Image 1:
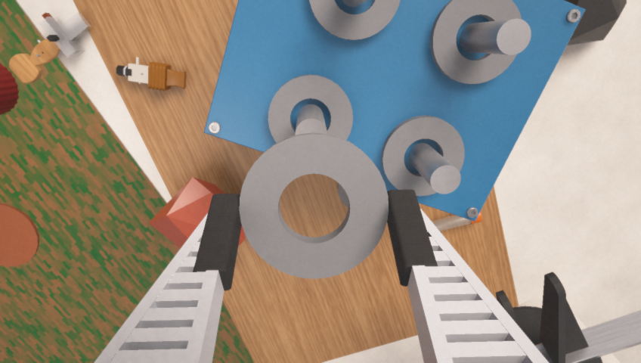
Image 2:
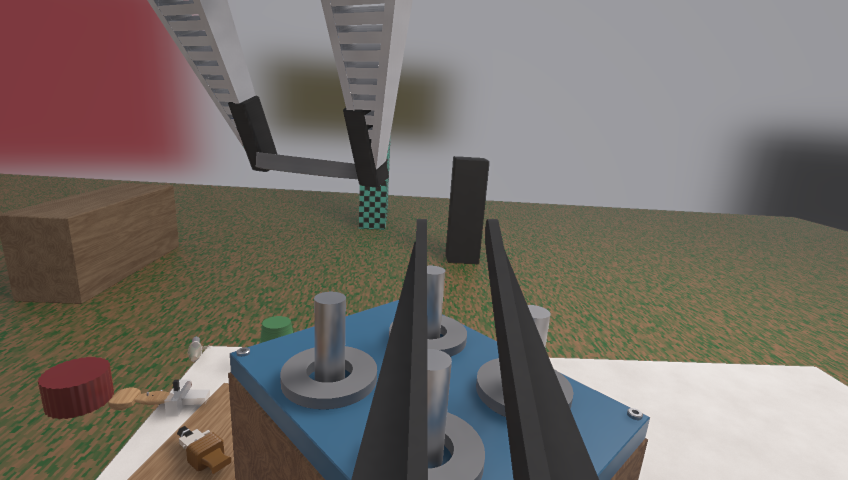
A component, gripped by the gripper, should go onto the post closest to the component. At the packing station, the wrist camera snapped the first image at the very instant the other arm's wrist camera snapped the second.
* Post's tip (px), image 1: (311, 134)
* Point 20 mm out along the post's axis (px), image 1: (311, 144)
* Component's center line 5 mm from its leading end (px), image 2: (316, 161)
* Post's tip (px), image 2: (330, 297)
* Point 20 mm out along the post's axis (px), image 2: (330, 258)
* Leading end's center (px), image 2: (315, 173)
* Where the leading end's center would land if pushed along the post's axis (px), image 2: (316, 305)
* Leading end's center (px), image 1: (313, 204)

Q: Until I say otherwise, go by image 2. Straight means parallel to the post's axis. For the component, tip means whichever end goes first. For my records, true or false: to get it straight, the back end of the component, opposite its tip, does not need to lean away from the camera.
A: True

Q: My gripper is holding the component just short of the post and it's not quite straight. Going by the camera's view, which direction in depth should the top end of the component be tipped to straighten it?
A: Toward the camera

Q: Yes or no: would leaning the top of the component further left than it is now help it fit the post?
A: yes

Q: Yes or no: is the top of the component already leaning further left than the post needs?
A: no
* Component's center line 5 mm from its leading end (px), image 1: (314, 208)
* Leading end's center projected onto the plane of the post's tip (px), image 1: (312, 155)

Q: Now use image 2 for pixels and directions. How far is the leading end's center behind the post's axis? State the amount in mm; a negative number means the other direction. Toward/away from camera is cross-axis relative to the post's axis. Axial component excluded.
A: -8
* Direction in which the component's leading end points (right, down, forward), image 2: [-0.12, 0.98, 0.16]

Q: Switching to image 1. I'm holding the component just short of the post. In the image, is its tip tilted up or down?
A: Down

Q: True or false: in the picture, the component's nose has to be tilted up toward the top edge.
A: True

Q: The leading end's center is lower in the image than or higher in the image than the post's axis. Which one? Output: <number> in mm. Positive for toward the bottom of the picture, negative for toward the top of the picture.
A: 10

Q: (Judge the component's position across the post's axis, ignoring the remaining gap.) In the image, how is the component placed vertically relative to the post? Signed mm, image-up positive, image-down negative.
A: -10 mm
